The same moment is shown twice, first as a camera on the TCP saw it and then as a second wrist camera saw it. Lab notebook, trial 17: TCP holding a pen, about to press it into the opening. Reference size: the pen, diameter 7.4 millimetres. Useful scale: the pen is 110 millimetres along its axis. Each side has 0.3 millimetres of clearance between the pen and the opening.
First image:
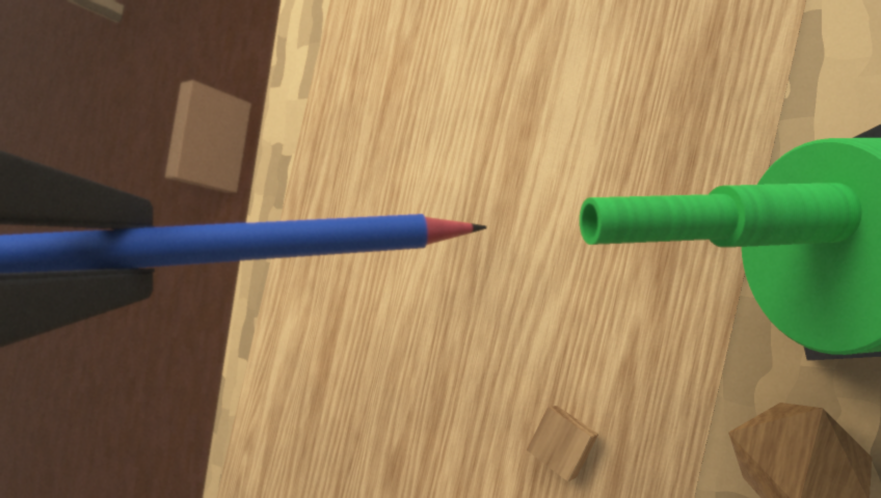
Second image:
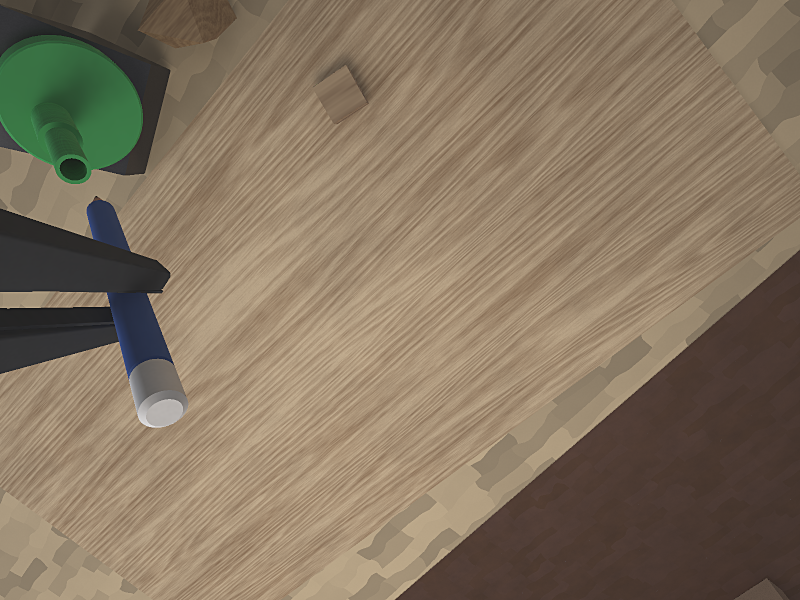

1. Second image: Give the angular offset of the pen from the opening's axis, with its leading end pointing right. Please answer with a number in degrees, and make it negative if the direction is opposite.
2
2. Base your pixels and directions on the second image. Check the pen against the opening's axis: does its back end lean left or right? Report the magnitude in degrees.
2 deg left
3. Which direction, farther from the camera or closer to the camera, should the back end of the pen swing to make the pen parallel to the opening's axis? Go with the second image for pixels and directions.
farther
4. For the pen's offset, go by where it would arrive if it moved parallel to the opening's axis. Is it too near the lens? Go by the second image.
No
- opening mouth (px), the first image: [589, 221]
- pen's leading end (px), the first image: [486, 227]
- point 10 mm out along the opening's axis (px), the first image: [547, 222]
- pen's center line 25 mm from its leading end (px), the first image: [373, 234]
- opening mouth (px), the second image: [73, 169]
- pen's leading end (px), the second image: [96, 197]
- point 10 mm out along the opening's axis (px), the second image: [78, 179]
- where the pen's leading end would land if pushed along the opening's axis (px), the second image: [84, 173]
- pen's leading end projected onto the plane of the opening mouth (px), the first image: [582, 223]
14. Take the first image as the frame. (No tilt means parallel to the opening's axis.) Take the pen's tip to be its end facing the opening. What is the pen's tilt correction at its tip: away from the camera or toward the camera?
The tip needs 5° toward the camera.
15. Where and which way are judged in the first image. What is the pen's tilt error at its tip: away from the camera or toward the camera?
The tip is off by 5° away from the camera.
